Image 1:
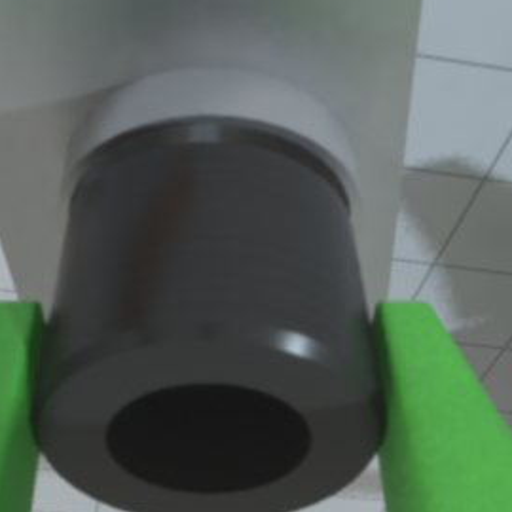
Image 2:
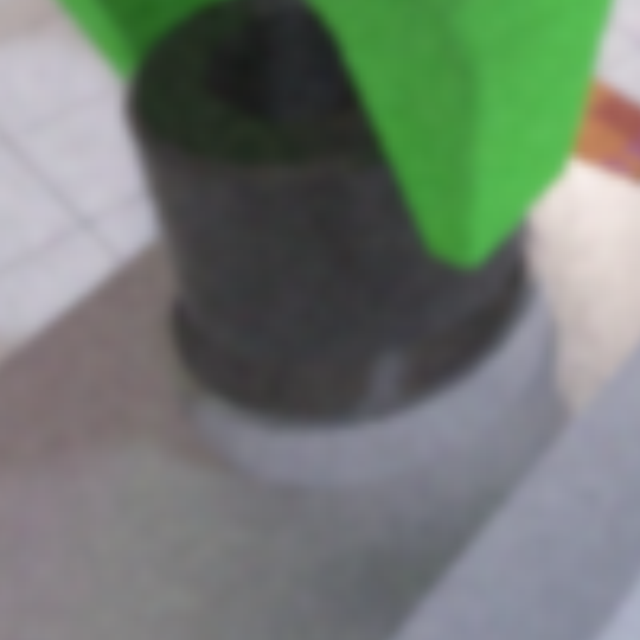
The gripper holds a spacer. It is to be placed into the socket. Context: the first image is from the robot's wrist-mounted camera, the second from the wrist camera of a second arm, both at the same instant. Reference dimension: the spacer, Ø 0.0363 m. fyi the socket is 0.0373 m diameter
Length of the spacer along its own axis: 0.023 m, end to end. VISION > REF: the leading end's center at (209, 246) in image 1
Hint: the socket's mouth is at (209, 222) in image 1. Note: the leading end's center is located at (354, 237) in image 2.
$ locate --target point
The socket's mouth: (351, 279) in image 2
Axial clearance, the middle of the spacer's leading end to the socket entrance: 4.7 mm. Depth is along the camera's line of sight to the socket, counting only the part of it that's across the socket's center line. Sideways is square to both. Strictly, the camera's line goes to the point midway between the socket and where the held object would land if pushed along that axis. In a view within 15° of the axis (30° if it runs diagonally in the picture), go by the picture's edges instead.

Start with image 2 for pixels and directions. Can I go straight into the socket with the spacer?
Not yet. Tilt the spacer's tail end 2° to the left, pivoting on its leading end. Shift the spacer 1.4 mm to the left and 1.0 mm toward the viewer. Then slide it straight in.
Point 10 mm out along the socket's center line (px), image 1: (209, 294)
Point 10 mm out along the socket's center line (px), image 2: (331, 210)
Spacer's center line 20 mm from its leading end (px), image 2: (321, 81)
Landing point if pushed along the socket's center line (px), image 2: (362, 269)
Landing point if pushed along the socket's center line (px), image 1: (209, 214)
